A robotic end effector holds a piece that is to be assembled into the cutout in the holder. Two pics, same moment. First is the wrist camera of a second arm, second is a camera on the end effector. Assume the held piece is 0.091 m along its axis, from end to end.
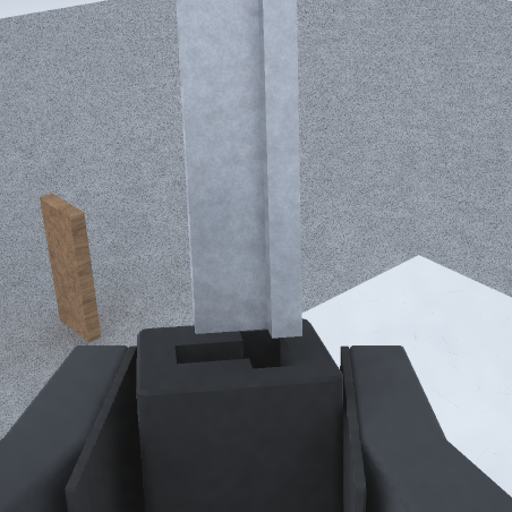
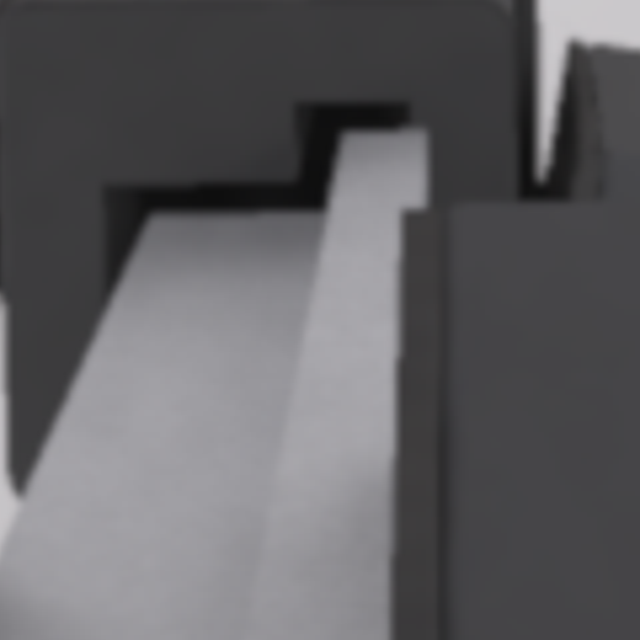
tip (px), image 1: (244, 324)
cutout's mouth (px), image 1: (232, 350)
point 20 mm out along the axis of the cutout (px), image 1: (225, 186)
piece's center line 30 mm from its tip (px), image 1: (235, 66)
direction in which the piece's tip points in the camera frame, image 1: [0.02, 0.96, 0.28]
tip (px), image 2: (290, 270)
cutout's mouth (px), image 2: (258, 255)
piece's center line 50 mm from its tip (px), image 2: (221, 563)
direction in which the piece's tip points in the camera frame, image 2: [0.00, -0.11, 0.99]
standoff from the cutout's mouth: 3.3 mm
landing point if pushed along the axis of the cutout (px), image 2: (293, 256)
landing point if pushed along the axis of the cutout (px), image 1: (245, 349)

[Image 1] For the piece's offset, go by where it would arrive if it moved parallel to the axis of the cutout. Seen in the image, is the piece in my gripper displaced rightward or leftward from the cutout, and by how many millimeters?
Rightward, 1.6 mm

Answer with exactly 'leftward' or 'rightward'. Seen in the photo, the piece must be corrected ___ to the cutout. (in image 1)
leftward

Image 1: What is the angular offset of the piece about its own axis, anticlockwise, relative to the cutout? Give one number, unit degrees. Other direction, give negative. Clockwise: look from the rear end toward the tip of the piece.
0

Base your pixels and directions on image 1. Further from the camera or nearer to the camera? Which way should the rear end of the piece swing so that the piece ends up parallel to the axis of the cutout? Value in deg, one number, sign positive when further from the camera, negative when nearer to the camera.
0
